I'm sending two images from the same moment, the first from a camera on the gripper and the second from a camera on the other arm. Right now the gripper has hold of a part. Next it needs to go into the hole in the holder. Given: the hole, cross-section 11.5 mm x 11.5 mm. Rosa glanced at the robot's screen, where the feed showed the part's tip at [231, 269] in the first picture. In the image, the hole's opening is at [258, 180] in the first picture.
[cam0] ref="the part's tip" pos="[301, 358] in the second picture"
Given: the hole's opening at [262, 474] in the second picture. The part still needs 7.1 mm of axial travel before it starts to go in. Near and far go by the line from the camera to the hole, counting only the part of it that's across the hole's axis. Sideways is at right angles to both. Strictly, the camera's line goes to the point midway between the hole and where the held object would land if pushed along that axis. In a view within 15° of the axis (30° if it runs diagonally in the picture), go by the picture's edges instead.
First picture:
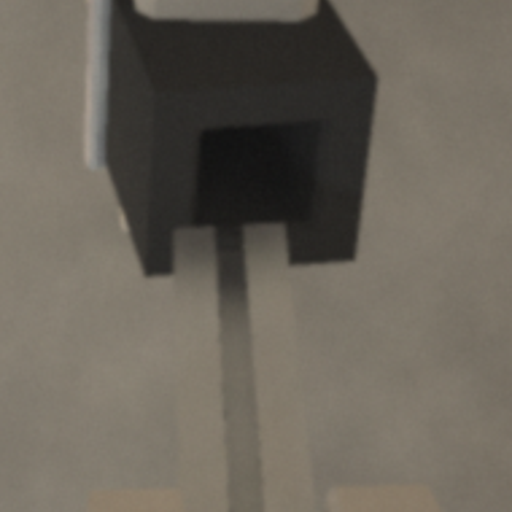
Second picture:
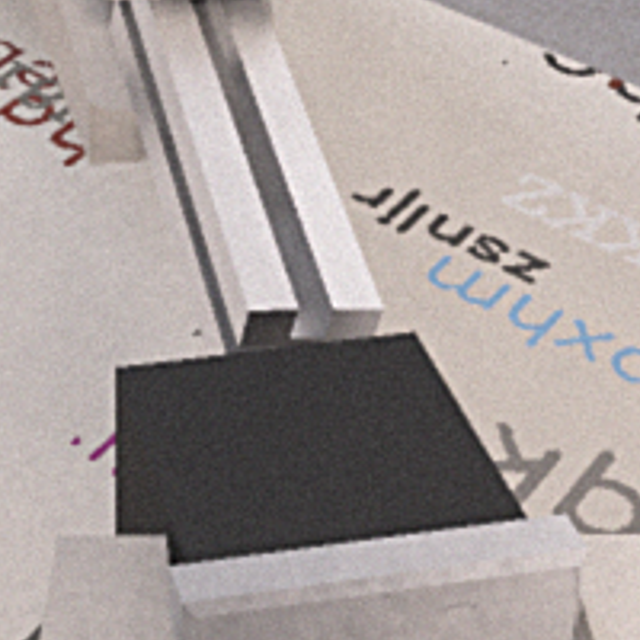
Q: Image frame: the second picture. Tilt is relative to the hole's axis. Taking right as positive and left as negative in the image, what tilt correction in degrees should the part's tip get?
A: 6°
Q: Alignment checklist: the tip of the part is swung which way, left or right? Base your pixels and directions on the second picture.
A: left
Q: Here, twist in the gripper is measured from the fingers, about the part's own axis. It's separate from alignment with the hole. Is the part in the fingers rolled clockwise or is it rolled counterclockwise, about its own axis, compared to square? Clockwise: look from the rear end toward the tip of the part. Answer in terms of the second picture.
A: Counterclockwise
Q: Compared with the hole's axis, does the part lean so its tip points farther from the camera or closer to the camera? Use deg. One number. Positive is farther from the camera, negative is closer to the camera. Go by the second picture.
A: 10
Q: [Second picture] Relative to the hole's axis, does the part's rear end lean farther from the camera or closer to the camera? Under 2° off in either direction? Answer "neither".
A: Closer
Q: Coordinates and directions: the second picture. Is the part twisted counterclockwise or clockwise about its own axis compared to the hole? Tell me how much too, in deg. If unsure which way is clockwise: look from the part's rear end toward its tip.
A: Counterclockwise, 7°
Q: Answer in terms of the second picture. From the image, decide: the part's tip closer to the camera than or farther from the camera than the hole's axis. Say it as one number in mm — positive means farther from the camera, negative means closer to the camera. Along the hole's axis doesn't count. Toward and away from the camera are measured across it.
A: -1.9
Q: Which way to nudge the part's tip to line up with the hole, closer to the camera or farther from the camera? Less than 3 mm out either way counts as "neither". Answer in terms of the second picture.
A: neither
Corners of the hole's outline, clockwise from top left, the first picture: [202, 132], [323, 124], [312, 225], [195, 234]
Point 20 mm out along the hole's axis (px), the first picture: [319, 309]
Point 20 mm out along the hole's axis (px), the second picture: [192, 314]
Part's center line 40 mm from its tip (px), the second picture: [185, 21]
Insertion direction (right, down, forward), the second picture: [0.16, 0.41, -0.90]
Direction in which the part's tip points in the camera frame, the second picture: [0.13, 0.59, -0.80]
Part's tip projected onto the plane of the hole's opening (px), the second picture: [331, 417]
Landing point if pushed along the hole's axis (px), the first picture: [213, 225]
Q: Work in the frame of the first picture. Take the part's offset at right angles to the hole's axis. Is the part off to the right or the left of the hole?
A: It's off to the left.
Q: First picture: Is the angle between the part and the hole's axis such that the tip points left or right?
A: Right
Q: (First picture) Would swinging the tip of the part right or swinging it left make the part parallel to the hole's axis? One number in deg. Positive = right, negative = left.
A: -11
